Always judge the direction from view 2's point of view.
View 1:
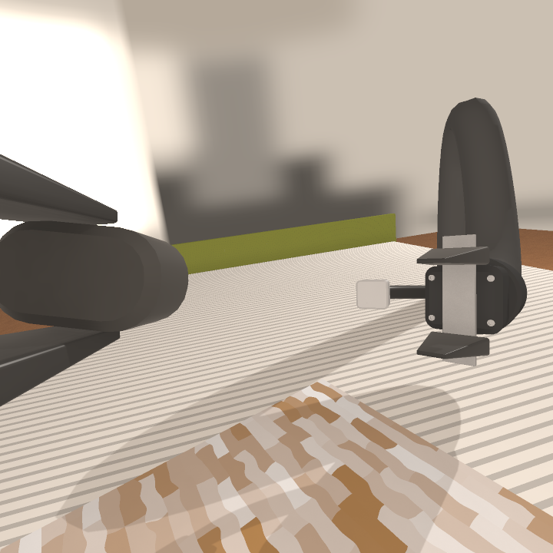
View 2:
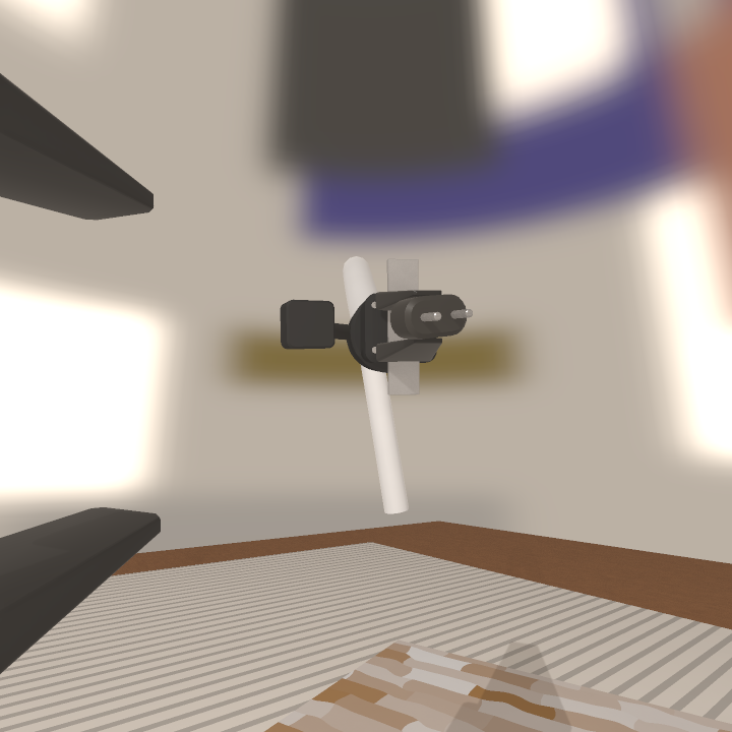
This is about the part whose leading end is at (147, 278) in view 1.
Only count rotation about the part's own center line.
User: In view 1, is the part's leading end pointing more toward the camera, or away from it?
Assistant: Away

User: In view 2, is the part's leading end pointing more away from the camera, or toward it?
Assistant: Toward

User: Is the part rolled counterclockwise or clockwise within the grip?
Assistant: Counterclockwise

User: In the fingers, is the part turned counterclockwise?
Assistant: Yes
